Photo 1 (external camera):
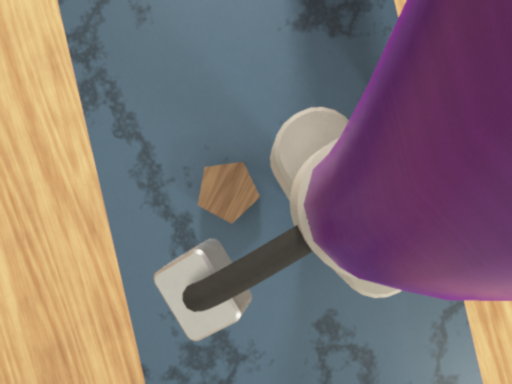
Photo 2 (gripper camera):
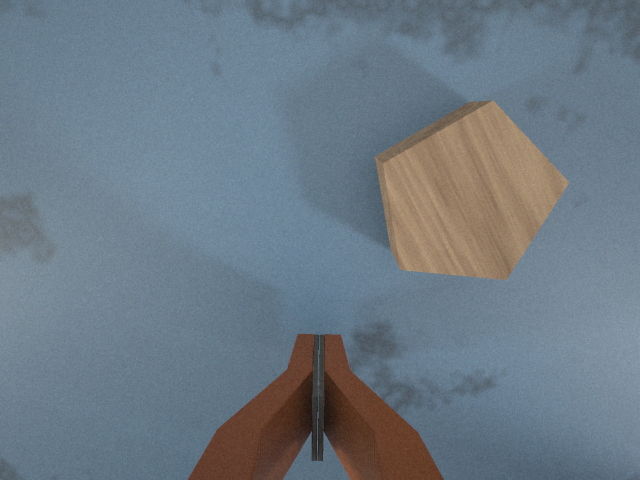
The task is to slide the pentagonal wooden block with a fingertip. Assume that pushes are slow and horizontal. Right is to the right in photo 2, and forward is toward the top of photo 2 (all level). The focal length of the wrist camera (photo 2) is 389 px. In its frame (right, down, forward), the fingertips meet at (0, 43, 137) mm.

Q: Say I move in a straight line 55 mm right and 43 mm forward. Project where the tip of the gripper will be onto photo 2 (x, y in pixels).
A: (491, 249)

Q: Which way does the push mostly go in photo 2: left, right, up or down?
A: right

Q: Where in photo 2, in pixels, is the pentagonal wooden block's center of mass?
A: (459, 196)

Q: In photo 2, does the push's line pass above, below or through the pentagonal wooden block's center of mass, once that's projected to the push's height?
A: Below it

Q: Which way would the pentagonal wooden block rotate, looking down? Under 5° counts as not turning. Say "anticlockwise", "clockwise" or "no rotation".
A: anticlockwise
